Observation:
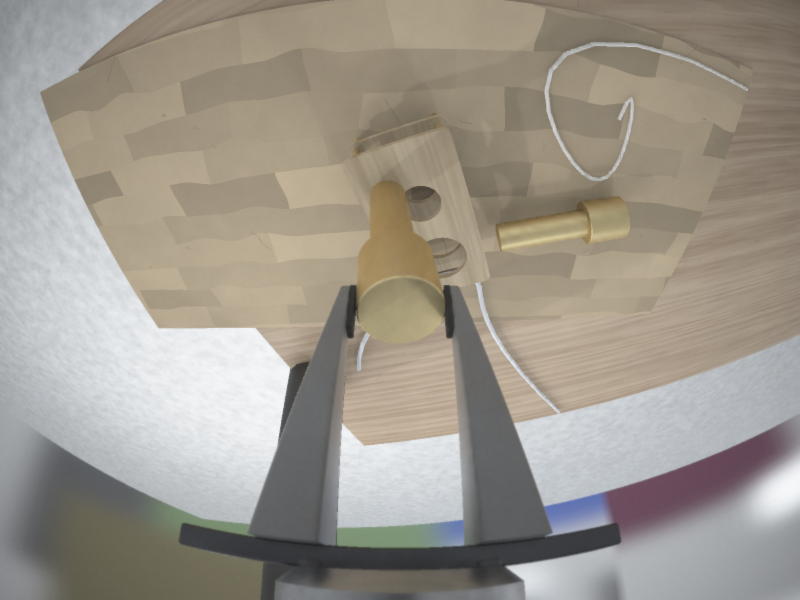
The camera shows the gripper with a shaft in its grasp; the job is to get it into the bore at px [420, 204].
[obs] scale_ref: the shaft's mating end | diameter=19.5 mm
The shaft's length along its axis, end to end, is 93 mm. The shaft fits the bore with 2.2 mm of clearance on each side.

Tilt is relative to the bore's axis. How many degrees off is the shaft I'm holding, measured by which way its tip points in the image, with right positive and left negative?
-4°
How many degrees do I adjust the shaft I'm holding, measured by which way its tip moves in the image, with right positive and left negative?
4°
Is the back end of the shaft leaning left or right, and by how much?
Right, 4°
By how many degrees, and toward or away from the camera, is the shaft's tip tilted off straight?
6 degrees, away from the camera.
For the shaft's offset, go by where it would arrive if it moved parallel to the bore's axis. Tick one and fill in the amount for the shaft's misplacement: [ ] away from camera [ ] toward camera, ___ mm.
Toward camera, 8.4 mm
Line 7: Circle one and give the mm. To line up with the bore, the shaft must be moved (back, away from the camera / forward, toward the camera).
Back, away from the camera, 8.4 mm
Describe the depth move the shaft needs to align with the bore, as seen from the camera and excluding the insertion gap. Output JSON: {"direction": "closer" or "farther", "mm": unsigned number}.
{"direction": "farther", "mm": 8.4}
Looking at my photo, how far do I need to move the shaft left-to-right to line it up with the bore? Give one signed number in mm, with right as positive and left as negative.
+17.8 mm
